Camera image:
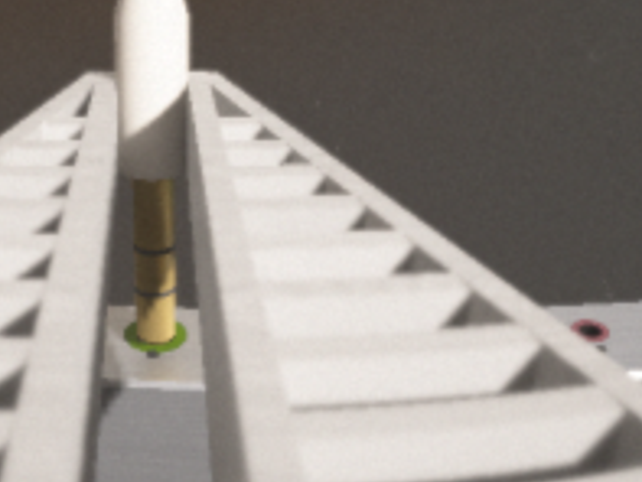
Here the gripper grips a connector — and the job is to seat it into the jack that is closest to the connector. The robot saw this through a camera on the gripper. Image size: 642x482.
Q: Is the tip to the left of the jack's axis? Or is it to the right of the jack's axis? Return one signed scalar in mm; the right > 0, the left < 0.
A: 0

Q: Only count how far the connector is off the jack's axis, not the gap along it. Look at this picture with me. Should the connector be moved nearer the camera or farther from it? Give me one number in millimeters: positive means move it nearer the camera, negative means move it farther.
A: -5 mm

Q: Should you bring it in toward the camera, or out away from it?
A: Out away from it

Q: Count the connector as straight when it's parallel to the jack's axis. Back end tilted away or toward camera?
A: away

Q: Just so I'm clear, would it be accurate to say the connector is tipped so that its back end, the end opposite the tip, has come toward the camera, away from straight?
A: No

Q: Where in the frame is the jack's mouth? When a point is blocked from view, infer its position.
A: [155, 334]

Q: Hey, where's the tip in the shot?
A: [155, 337]

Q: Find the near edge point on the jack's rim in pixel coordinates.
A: [155, 345]

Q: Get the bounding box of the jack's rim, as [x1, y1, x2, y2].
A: [136, 323, 174, 345]

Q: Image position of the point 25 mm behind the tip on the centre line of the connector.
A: [153, 198]

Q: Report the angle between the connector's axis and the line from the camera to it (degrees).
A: 60

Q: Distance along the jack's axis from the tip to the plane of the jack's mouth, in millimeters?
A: 3 mm

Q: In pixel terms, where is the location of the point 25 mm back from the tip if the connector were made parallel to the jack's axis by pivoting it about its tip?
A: [155, 204]

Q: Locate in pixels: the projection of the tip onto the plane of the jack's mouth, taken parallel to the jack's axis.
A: [155, 350]
